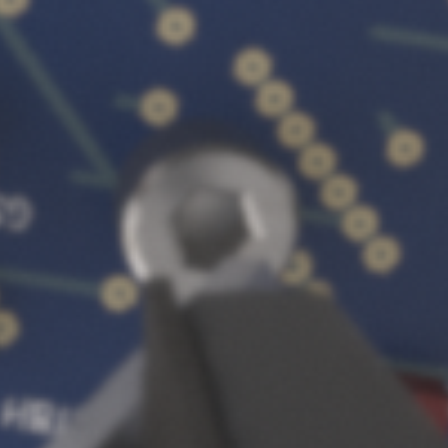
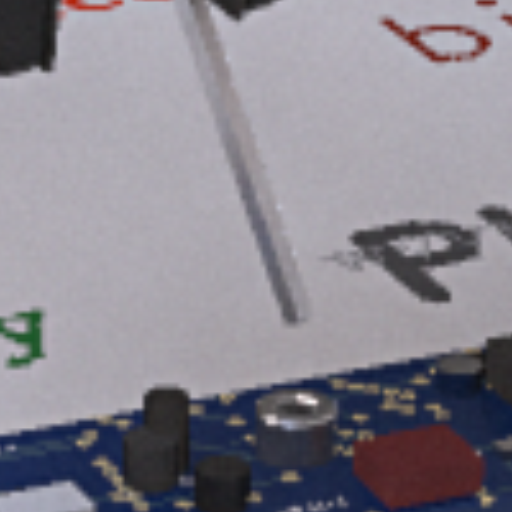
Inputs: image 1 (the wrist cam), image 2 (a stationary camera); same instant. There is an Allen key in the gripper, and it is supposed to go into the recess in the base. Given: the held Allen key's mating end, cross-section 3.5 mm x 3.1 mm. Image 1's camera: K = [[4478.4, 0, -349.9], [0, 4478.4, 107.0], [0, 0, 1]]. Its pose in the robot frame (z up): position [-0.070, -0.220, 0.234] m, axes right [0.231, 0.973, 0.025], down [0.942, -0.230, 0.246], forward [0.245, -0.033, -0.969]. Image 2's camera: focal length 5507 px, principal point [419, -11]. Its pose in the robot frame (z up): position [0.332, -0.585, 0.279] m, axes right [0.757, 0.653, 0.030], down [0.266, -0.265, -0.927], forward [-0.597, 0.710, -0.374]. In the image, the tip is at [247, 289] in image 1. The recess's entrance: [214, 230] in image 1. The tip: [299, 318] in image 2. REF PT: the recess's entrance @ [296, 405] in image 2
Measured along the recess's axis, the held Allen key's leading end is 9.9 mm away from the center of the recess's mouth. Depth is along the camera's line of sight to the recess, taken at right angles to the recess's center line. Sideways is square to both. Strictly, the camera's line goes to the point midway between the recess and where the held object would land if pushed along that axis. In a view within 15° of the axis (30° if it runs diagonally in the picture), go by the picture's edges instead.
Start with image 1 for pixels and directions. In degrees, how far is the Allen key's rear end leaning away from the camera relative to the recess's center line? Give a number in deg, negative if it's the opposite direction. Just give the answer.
-14
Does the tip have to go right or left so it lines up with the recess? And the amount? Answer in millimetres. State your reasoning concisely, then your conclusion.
Tip at [247, 289], recess at [214, 230]
Gap along the axis ≈ 9.9 mm
Pushed straight in, it lands at [215, 231]
Its miss has a component of 1.3 px right
Scale that way ≈ 20.83 px/mm
Offset = 1.3 / 20.83 = 0.1 mm
So: 0.1 mm left
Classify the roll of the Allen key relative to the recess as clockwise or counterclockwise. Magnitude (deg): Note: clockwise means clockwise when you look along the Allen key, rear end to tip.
12° counterclockwise
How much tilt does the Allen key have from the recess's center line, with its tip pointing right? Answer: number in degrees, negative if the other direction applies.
12
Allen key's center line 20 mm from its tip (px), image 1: [179, 366]
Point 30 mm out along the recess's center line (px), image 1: [319, 426]
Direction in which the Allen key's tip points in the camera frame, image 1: [0.27, -0.12, 0.96]
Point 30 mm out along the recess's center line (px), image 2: [302, 138]
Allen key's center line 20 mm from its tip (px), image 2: [242, 152]
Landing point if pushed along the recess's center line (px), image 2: [297, 405]
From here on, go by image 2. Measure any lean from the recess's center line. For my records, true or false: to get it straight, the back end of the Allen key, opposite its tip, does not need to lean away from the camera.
False
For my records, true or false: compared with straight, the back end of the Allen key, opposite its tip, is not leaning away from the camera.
True
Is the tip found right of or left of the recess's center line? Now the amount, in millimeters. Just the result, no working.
0.1 mm right
